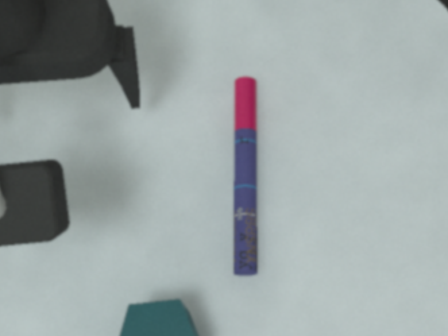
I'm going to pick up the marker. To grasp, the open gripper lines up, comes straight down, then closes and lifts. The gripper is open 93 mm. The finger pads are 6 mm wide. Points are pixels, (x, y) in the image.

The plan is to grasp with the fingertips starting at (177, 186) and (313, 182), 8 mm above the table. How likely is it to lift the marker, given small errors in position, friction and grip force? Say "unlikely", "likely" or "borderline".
borderline
